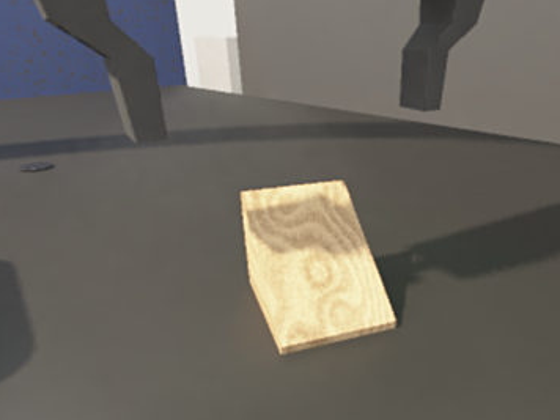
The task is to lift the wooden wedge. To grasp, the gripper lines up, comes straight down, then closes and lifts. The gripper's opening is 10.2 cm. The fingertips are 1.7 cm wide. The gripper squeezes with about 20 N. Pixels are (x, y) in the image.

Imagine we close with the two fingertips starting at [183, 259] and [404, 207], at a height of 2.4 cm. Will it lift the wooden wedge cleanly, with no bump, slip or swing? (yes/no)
yes
